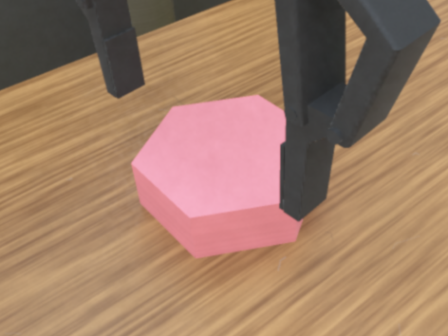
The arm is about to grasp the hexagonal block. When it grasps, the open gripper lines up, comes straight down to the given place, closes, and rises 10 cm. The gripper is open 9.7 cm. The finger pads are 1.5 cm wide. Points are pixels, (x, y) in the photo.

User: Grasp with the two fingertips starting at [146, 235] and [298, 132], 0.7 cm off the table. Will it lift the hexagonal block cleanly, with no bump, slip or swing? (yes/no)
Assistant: yes
